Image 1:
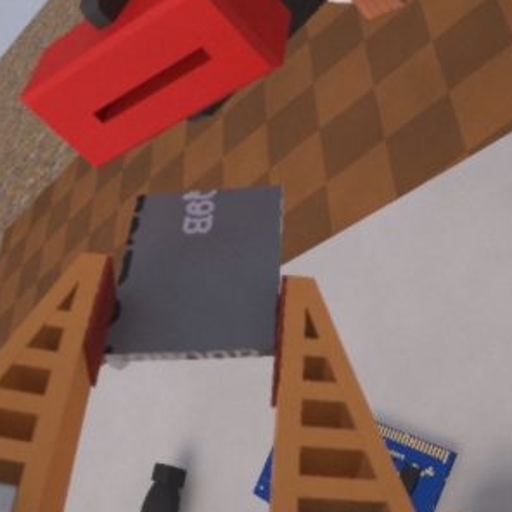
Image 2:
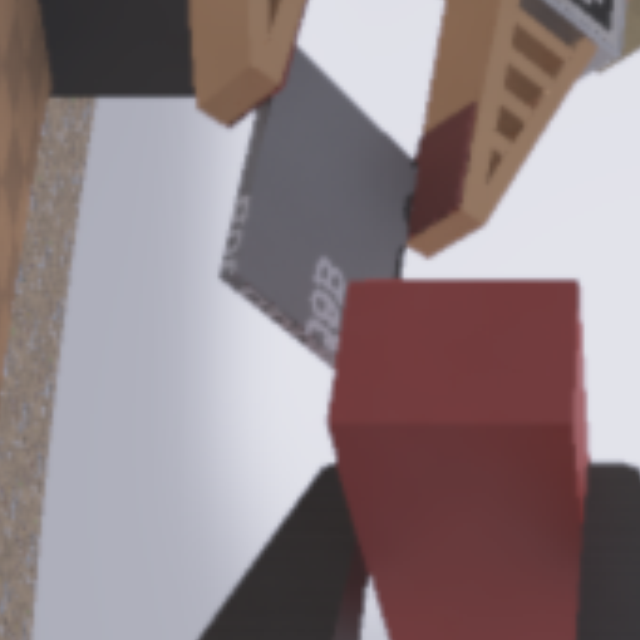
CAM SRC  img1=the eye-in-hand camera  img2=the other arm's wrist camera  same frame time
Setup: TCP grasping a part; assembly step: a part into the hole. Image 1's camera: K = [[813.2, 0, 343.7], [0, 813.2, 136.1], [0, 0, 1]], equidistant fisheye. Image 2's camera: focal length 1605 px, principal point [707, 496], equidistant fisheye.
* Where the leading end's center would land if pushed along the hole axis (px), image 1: [217, 156]
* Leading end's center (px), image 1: [210, 194]
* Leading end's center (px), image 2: [305, 340]

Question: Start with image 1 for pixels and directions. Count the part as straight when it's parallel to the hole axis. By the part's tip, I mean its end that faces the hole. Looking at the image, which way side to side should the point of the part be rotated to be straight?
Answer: Right

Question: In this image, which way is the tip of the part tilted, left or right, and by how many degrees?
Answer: Left, 2.0 degrees
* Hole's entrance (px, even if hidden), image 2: [476, 411]

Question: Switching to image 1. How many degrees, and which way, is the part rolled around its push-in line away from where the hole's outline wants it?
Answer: 29.1° clockwise.

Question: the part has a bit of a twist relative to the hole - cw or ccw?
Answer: cw

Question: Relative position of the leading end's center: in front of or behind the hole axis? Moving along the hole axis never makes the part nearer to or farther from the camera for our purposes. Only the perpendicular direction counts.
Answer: Behind

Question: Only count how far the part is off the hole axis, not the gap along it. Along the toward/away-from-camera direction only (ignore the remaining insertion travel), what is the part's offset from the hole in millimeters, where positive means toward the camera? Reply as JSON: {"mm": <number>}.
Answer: {"mm": -11.0}

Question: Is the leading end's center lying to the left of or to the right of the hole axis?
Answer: Right

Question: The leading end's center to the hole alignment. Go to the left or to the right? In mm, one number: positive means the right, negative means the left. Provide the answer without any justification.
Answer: -13.9

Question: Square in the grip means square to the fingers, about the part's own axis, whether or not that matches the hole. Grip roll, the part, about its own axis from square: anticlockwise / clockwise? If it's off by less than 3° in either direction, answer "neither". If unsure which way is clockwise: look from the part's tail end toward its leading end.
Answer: Anticlockwise
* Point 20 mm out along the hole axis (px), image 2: [491, 252]
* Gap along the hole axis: 8.9 mm
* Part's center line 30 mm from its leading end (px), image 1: [189, 344]
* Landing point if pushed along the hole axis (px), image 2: [293, 413]

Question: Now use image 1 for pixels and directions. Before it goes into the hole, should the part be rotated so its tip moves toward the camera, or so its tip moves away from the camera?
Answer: It should be rotated so its tip moves toward the camera.

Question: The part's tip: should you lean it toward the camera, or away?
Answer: toward
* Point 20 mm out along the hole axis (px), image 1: [120, 175]
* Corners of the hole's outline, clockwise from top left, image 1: [92, 113], [201, 46], [212, 58], [103, 124]
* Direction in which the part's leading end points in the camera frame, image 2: [0.00, 0.87, -0.50]
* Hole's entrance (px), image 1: [149, 87]
